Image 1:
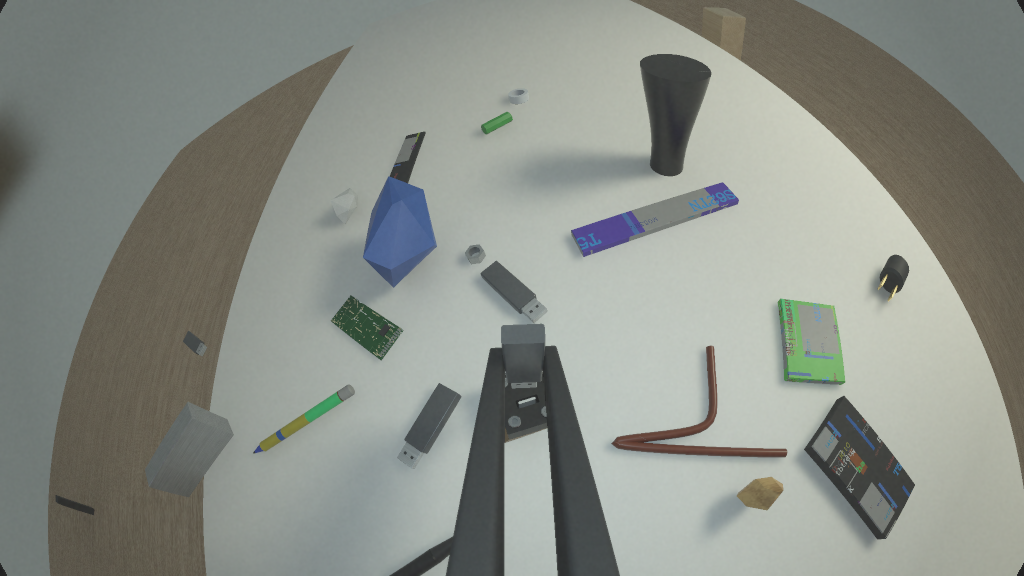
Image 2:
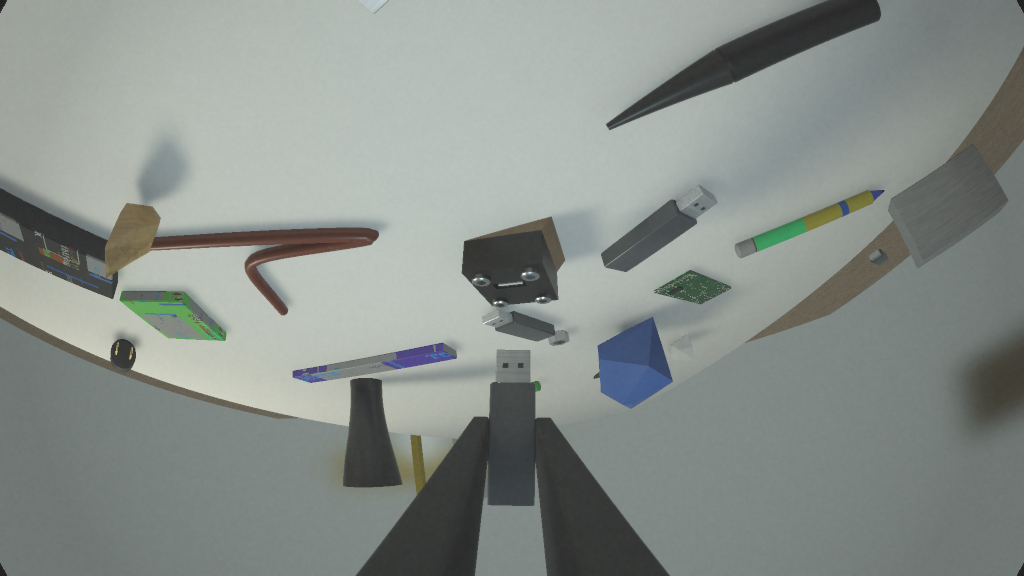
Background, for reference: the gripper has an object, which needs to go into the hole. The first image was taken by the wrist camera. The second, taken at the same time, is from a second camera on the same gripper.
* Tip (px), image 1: (524, 383)
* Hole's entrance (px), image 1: (527, 401)
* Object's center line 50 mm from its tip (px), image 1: (523, 338)
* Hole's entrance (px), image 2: (509, 285)
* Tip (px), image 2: (513, 351)
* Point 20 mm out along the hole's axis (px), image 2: (509, 336)
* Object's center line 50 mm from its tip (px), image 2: (511, 493)
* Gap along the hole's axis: 25.4 mm
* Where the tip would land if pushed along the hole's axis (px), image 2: (513, 286)
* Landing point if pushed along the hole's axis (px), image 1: (524, 399)
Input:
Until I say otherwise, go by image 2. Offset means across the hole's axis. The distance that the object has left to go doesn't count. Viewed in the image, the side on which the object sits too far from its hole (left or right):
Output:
Right
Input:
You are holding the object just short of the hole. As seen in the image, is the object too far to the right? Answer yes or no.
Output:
Yes
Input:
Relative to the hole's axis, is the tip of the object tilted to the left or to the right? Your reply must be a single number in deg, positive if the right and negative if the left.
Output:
0.6
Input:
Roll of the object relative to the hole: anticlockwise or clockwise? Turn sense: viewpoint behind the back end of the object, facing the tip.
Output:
Clockwise
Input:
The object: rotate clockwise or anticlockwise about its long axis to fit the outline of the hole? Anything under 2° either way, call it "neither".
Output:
Anticlockwise
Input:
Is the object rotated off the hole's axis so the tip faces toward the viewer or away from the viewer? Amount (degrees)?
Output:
Away, 2.0°
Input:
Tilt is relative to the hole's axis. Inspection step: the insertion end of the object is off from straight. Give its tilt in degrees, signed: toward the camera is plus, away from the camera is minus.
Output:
-2.0°
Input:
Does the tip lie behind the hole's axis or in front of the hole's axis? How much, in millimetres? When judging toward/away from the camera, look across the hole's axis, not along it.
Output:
Behind, 1.0 mm
